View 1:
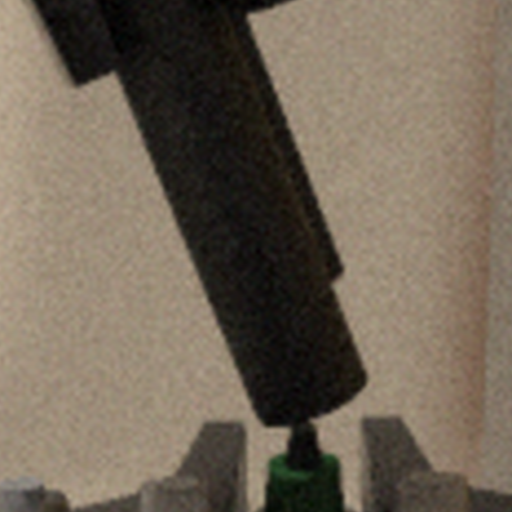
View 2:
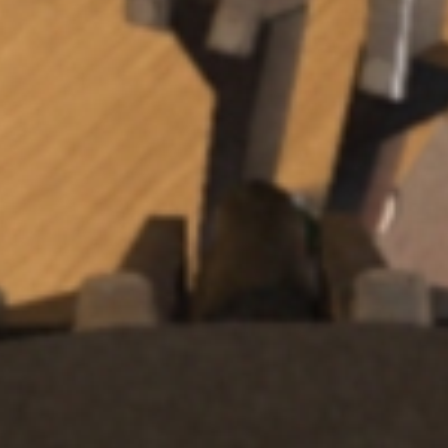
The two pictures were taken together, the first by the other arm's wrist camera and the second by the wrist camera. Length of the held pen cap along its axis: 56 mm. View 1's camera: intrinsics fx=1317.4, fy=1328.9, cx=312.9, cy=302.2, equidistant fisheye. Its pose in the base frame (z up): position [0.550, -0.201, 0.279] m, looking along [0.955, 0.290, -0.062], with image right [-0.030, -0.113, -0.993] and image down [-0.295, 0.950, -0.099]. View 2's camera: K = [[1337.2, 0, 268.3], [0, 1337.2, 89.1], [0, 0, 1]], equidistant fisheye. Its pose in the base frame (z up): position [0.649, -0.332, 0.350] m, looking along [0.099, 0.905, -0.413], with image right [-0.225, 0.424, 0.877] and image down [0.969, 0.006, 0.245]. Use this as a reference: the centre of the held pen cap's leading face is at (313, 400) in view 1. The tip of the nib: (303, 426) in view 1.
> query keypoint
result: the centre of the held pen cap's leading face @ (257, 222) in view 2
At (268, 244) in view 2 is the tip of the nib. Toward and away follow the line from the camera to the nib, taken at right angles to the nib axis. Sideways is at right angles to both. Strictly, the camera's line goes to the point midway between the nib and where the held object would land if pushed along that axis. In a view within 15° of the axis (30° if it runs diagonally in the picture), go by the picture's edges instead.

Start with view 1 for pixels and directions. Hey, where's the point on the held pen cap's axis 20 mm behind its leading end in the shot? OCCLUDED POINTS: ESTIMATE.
(248, 238)
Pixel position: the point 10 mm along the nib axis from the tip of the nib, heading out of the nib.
(301, 345)
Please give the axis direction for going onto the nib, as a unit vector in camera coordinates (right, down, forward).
[0.02, 0.96, 0.30]
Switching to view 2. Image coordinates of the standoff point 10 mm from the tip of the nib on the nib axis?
(248, 253)
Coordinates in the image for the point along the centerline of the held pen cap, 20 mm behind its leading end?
(259, 257)
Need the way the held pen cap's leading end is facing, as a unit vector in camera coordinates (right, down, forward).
[-0.02, -0.15, 0.99]
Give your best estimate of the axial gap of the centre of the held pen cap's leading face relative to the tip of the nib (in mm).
5
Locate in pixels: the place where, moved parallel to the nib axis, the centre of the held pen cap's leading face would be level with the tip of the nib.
(267, 218)
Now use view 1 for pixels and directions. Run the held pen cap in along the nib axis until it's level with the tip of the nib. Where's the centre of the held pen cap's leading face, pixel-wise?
(314, 439)
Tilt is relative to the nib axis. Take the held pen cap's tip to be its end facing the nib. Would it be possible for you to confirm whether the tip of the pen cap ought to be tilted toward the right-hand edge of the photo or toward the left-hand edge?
It ought to be tilted toward the left-hand edge.
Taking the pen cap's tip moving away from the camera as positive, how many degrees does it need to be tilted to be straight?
2°
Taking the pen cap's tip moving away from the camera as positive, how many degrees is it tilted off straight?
-2°
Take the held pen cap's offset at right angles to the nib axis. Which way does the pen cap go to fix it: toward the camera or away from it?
Away from the camera, 4 mm.
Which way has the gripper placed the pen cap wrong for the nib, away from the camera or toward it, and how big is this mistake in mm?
Toward the camera, 4 mm.
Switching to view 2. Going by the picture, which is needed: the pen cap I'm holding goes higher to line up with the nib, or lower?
lower
